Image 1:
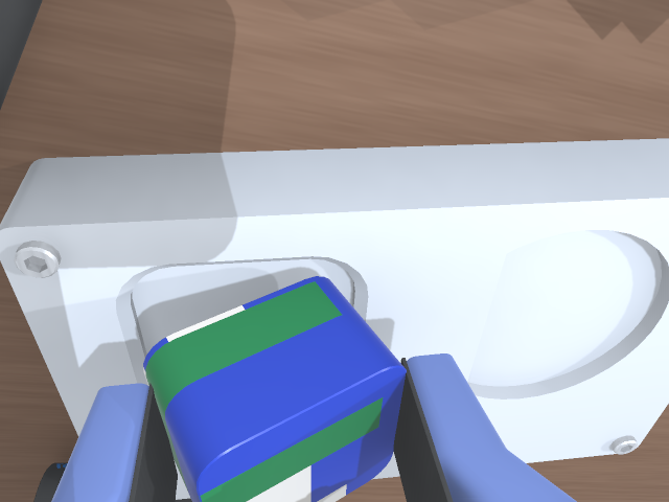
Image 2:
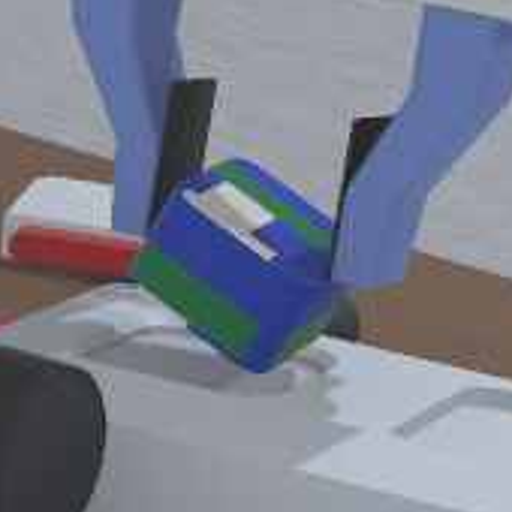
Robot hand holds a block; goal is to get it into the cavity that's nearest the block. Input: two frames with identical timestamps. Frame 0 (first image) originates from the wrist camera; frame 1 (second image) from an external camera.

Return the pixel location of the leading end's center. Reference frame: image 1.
[250, 368]
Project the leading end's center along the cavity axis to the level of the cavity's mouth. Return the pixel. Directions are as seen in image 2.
[216, 349]
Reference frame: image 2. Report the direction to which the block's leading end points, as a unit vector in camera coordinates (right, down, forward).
[-0.47, 0.77, 0.42]
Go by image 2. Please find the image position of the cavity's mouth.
[206, 353]
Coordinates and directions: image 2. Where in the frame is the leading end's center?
[221, 308]
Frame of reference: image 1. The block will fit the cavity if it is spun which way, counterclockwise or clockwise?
clockwise
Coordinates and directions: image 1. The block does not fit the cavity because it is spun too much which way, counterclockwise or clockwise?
counterclockwise
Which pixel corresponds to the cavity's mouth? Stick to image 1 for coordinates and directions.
[249, 347]
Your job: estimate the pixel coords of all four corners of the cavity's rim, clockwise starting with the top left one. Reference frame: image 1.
[119, 276], [359, 263], [347, 401], [158, 417]
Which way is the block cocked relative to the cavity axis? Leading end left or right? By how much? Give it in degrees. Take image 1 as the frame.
Left, 24°
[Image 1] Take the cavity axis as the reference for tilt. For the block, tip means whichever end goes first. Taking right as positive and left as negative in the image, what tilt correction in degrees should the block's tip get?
24°
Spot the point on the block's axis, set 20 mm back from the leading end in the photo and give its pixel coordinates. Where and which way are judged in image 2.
[274, 220]
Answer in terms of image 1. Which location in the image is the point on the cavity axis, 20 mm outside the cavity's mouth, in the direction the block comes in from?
[251, 448]
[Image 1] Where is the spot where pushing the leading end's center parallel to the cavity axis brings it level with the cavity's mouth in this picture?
[249, 332]
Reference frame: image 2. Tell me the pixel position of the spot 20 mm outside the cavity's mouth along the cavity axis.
[219, 246]
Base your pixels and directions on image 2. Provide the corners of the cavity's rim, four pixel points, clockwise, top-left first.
[66, 351], [158, 311], [341, 356], [257, 398]
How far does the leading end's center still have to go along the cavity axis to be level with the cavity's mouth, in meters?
0.0079 m
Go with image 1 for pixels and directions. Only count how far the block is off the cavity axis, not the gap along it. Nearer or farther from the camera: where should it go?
farther
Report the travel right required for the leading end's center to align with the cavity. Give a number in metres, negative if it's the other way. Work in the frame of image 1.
-0.0001
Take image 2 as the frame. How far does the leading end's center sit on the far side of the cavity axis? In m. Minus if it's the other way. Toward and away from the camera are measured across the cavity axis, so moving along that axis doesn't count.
+0.0035
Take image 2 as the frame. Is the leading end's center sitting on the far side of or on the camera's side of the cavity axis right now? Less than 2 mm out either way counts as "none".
Far side
